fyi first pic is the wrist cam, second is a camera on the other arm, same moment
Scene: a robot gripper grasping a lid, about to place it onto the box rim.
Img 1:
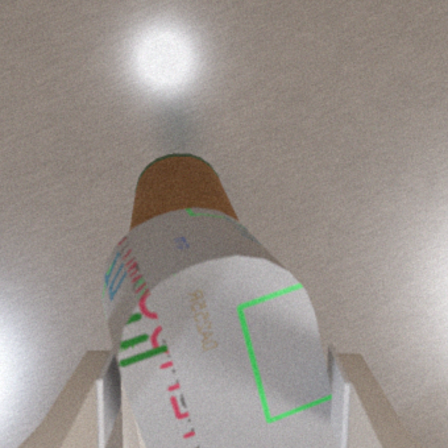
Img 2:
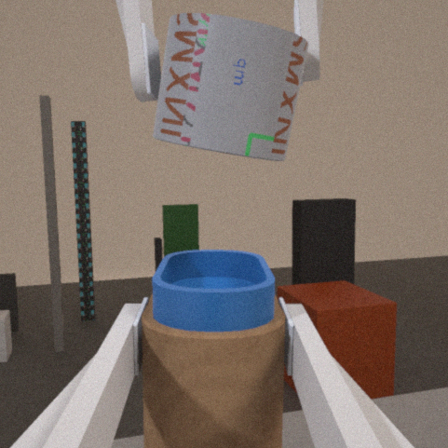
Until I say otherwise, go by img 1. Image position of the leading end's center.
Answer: [199, 335]
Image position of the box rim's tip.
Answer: [199, 322]
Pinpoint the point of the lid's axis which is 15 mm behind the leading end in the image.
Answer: [217, 368]
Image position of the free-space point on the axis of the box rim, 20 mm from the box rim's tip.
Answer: [203, 354]
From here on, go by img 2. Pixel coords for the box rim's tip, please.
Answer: [213, 266]
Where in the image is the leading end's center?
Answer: [214, 146]
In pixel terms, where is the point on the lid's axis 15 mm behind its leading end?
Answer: [222, 94]
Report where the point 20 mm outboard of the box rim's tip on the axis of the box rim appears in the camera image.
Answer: [214, 195]
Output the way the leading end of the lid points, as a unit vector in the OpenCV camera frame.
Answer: [-0.17, 0.96, 0.21]
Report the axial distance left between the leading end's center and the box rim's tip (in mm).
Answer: 34.0 mm
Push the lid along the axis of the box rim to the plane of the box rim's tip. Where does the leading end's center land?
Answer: [213, 258]
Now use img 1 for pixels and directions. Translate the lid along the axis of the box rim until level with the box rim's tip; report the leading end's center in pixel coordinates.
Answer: [192, 284]
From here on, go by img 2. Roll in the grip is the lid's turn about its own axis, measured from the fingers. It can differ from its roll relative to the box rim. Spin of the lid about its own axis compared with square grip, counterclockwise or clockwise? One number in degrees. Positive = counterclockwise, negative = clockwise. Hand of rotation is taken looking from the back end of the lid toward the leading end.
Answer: 15
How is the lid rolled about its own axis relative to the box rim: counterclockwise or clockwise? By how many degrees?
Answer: Counterclockwise, 6°
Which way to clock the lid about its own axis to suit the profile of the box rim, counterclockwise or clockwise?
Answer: Clockwise
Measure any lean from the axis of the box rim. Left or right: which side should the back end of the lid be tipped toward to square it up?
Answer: Left
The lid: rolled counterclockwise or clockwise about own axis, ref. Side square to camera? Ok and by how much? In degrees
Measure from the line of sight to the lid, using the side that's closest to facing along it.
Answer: Counterclockwise, 6°
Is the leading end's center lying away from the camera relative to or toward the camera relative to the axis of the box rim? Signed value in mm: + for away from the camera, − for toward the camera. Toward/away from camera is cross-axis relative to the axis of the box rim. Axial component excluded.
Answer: 11.6
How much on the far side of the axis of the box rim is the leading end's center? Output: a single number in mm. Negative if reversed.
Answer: 11.6
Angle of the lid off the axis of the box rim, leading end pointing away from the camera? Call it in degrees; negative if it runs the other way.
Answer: 5
